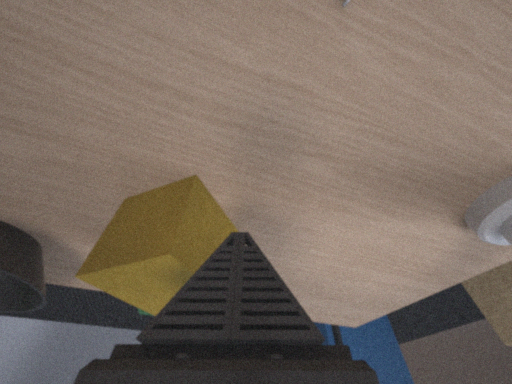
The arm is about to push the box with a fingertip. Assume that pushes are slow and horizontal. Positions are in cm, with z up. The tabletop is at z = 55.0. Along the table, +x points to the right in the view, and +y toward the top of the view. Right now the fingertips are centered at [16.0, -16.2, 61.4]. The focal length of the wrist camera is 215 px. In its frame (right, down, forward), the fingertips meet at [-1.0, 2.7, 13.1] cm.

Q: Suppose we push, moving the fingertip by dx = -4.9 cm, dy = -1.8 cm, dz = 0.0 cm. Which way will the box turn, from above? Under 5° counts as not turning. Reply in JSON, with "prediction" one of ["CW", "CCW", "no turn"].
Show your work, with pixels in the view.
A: The push goes from [240, 236] to [168, 252].
In the view, it goes mostly left.
The center of mass is at [176, 249]. Projected to the push's height, it's at [167, 278].
The push's line passes above the center of mass.
Pushing left, above the center of mass, turns it counterclockwise.
Answer: {"prediction": "CCW"}

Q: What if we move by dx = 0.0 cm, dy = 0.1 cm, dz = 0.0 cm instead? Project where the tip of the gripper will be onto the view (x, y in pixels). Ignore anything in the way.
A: [240, 235]

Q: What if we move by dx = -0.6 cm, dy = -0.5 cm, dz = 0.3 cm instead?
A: [231, 244]

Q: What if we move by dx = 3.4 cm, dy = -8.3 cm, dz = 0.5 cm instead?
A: [284, 298]

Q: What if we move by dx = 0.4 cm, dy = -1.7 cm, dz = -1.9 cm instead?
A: [248, 228]

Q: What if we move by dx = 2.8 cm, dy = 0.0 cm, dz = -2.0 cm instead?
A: [283, 211]

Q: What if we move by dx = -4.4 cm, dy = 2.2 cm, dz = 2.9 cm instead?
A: [133, 260]

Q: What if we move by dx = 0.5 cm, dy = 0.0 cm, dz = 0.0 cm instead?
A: [249, 236]

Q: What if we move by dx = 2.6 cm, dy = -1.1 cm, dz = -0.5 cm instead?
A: [280, 239]
